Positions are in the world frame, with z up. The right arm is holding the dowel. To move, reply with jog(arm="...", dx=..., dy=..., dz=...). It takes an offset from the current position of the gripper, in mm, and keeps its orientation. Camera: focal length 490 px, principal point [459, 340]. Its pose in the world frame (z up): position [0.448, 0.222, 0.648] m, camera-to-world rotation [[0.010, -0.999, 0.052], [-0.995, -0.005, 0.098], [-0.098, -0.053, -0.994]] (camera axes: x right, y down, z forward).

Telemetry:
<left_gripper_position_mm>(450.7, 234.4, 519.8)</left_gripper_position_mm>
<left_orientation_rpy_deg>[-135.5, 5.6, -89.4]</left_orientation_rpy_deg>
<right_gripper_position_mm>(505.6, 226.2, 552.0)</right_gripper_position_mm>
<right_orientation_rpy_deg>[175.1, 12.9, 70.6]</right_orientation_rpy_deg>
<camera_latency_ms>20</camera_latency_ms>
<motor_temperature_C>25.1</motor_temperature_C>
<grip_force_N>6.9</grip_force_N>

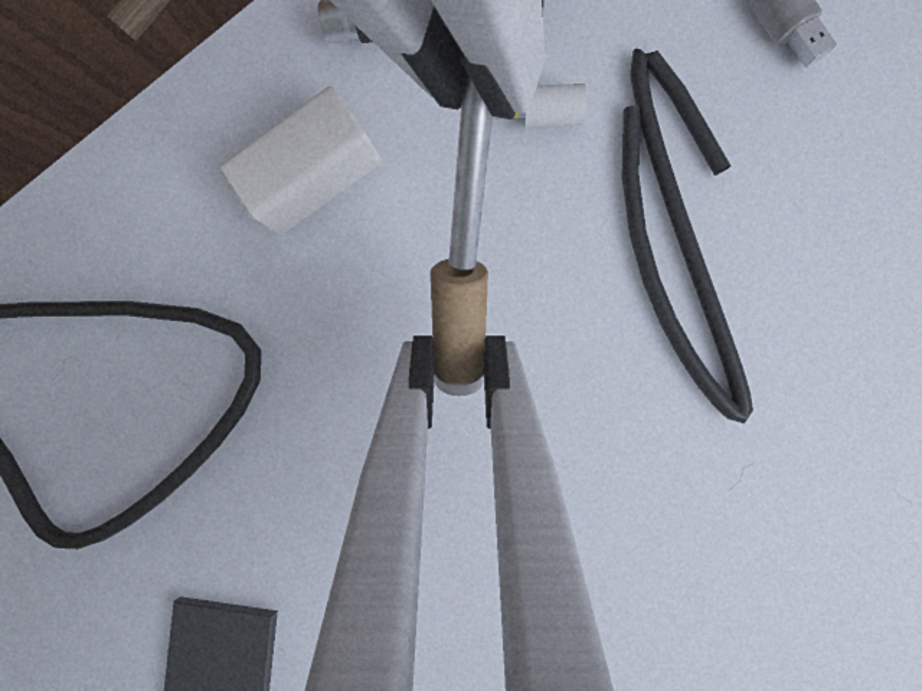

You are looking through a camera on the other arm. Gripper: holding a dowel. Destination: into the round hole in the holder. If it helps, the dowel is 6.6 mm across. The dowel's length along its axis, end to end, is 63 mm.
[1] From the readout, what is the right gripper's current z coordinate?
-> 552.0 mm

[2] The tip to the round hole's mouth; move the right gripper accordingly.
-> jog(arm="right", dx=-1.2, dy=0.6, dz=0.8)
